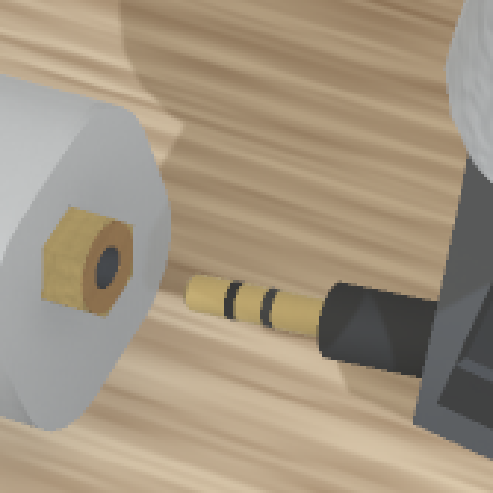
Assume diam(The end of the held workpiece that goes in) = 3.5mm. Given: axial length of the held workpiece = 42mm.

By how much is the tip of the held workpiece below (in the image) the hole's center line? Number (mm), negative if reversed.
0.0
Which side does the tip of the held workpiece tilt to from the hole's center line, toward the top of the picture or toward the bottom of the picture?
down
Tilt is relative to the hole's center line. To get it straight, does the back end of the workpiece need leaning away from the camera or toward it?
Toward the camera
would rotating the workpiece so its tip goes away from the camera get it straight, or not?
yes
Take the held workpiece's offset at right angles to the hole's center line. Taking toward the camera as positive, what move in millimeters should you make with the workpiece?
-4.1 mm
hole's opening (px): (107, 267)
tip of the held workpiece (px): (189, 291)
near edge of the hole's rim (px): (96, 264)
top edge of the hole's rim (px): (113, 245)
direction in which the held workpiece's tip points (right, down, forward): [-0.96, -0.20, 0.18]
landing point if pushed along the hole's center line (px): (86, 261)
